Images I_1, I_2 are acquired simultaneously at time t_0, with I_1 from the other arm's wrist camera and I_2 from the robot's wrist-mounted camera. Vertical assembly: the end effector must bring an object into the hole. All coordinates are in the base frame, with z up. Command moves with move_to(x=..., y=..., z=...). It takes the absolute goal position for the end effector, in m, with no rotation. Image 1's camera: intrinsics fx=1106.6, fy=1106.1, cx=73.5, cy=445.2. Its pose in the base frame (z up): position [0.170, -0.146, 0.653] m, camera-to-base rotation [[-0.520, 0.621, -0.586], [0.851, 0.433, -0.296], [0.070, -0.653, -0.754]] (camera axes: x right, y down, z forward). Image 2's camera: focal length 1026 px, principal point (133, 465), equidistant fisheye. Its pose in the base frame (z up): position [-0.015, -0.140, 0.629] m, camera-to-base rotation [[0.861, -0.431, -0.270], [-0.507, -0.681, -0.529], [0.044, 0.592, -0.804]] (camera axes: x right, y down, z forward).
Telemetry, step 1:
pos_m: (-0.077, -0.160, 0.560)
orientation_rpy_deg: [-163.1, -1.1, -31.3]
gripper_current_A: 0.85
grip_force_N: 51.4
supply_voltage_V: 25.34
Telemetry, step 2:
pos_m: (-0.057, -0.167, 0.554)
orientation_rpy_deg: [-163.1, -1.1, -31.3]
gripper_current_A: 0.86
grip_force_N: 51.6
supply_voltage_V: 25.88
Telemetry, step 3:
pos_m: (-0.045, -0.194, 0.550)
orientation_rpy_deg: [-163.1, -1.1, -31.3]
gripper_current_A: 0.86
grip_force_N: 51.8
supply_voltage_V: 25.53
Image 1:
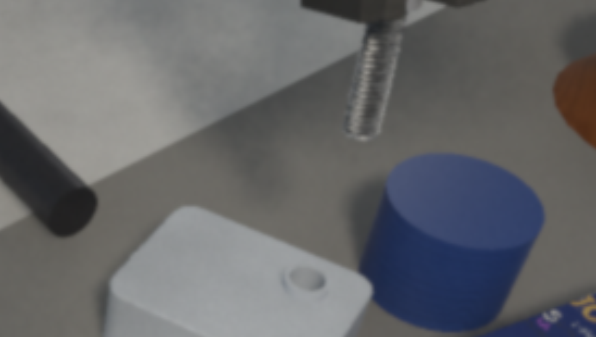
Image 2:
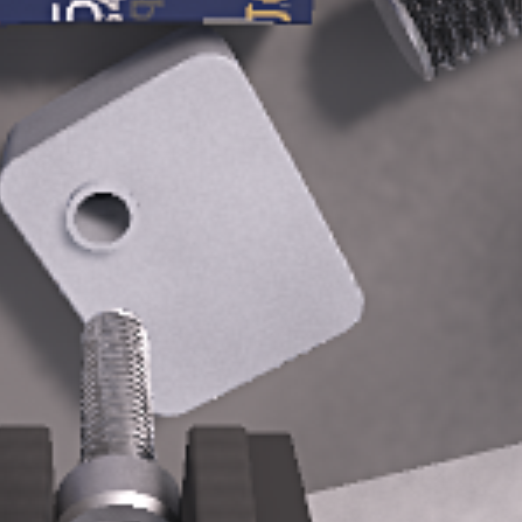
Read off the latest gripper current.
0.86 A

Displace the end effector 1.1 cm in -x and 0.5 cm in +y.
move_to(x=-0.056, y=-0.189, z=0.550)

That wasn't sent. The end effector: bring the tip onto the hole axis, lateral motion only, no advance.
move_to(x=-0.047, y=-0.196, z=0.550)
